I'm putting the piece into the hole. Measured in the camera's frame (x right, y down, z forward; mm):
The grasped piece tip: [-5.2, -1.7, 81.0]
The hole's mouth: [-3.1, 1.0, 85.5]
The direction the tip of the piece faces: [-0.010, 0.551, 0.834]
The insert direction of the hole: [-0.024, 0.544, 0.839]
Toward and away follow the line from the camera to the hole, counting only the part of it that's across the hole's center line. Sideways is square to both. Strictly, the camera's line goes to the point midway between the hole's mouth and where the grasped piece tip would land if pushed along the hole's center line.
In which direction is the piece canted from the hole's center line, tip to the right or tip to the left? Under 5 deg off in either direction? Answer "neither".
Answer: neither

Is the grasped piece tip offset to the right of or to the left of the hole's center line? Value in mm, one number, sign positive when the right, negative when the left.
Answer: -2

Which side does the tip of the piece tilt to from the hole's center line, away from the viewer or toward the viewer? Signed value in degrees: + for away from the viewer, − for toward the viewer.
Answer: -1
